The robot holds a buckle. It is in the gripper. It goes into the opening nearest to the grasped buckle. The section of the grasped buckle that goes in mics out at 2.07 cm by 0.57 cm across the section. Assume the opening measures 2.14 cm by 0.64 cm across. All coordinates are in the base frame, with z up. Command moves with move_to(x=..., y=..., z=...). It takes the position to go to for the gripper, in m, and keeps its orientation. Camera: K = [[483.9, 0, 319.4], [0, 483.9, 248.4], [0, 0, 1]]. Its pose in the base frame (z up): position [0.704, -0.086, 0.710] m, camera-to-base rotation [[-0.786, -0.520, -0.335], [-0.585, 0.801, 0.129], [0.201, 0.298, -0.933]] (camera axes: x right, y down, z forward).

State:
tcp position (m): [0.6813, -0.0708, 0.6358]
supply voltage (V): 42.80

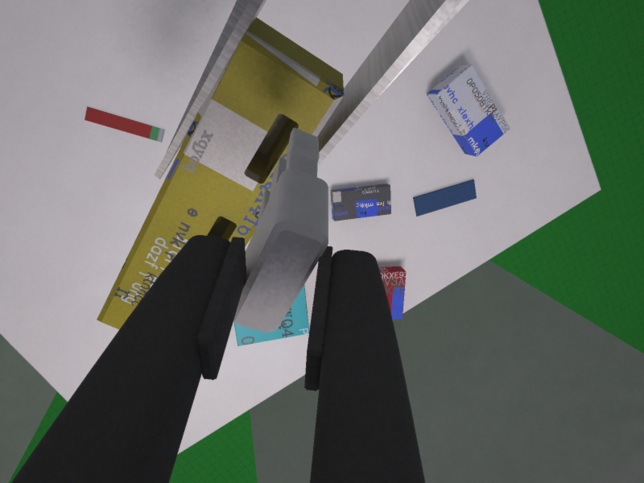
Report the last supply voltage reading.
42.80 V
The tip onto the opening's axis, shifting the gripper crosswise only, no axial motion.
move_to(x=0.6820, y=-0.0598, z=0.6316)
